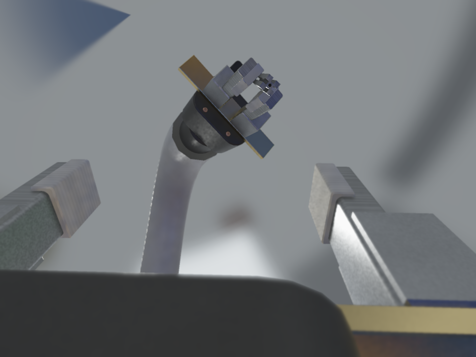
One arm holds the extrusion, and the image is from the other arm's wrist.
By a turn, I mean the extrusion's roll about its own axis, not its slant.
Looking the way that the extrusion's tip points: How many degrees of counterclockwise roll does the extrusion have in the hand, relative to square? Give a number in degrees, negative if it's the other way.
-7
